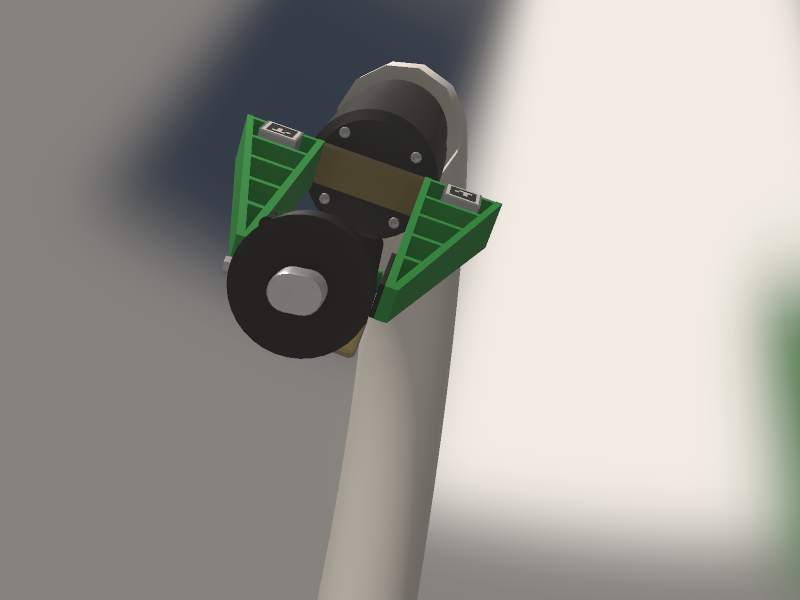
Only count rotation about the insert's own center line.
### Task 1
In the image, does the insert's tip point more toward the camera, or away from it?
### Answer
Toward
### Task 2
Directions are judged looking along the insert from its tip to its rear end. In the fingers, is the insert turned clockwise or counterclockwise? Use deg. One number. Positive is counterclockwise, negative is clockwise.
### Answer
7
